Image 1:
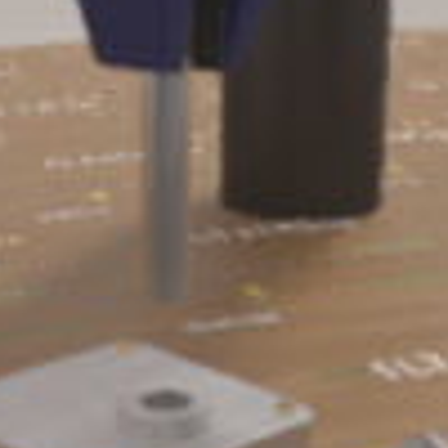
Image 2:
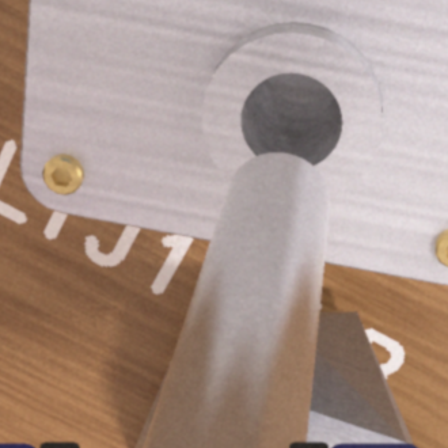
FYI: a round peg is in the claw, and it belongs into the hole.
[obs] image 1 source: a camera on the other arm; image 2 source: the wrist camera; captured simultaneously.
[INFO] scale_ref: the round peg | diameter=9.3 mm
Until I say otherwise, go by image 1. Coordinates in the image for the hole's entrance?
[166, 400]
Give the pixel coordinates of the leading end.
[165, 294]
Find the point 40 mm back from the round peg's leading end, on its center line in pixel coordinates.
[165, 91]
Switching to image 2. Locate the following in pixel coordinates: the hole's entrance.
[291, 122]
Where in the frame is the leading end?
[278, 201]
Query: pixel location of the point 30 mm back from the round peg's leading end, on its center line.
[239, 387]
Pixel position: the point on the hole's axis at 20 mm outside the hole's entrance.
[275, 195]
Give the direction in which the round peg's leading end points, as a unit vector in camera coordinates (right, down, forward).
[0.10, -0.46, 0.88]
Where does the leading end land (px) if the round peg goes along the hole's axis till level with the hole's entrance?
[295, 120]
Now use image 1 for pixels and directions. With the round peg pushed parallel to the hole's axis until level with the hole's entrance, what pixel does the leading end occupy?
[166, 399]
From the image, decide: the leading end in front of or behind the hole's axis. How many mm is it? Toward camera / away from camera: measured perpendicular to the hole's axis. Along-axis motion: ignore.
behind, 0.5 mm
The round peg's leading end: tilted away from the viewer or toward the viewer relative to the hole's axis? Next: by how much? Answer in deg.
toward, 0.1 deg
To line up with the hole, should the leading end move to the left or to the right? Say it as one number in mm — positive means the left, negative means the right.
0.0
